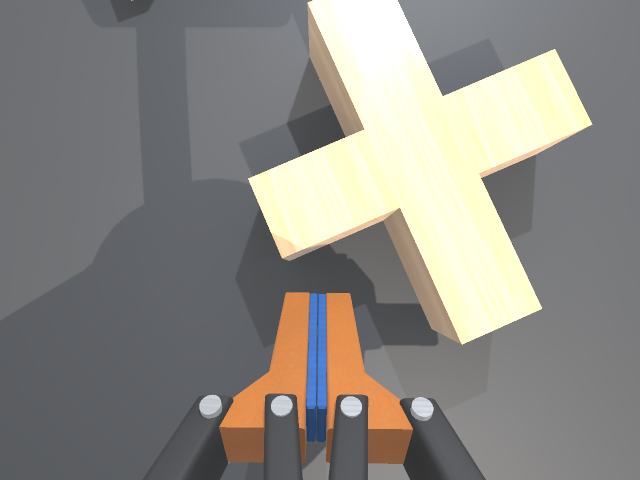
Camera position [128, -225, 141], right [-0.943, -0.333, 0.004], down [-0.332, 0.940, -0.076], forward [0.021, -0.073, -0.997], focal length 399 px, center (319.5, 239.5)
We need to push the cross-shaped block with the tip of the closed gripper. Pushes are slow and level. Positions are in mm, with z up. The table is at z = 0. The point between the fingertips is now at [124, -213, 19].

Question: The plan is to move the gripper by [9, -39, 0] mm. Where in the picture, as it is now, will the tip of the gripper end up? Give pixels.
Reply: [332, 181]

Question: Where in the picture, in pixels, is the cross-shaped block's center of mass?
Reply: [409, 165]

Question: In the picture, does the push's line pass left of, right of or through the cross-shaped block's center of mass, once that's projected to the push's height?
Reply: Left of it

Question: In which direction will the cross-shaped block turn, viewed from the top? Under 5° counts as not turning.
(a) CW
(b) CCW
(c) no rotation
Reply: a

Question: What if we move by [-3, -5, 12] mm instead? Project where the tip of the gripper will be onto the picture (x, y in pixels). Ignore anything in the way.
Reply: [334, 301]
